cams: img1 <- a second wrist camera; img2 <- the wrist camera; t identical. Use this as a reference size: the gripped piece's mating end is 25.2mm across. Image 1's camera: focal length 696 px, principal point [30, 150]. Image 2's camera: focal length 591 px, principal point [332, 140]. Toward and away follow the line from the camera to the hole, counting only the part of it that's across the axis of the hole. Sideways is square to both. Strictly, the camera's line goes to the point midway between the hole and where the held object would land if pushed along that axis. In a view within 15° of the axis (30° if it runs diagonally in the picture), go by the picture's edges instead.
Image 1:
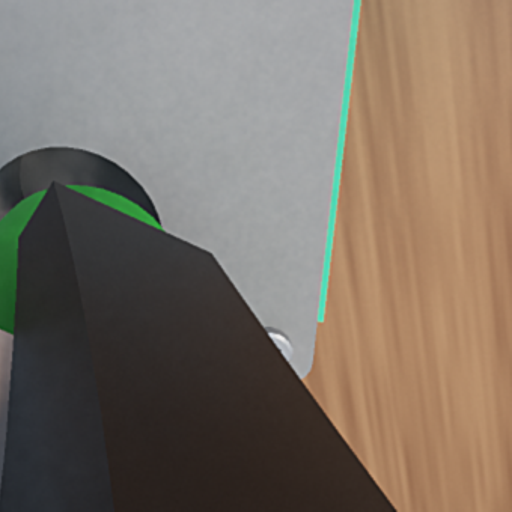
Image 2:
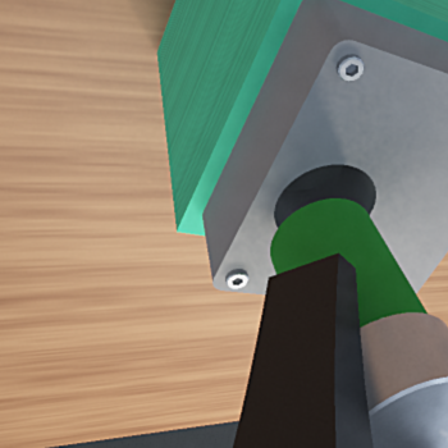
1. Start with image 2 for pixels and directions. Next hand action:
Swing the gripped piece's rear end 4° left, pivoting on its tip. Move the gripped piece 0.39 cm right and 0.18 cm towards the camera. Then guide it straight in.
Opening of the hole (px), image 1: [66, 237]
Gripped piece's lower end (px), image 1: [83, 281]
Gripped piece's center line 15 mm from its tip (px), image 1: [46, 345]
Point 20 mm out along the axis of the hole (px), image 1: [25, 316]
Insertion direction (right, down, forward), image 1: [0.27, -0.31, 0.91]
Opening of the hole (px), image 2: [326, 206]
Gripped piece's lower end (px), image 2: [322, 240]
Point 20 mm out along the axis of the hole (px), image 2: [351, 267]
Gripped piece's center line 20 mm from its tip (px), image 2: [352, 305]
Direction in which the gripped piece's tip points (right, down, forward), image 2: [-0.33, -0.54, 0.77]
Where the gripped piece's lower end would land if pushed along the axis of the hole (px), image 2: [313, 217]
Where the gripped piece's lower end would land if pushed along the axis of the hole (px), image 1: [95, 252]

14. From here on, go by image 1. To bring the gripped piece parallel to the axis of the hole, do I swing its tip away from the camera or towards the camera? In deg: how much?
1° towards
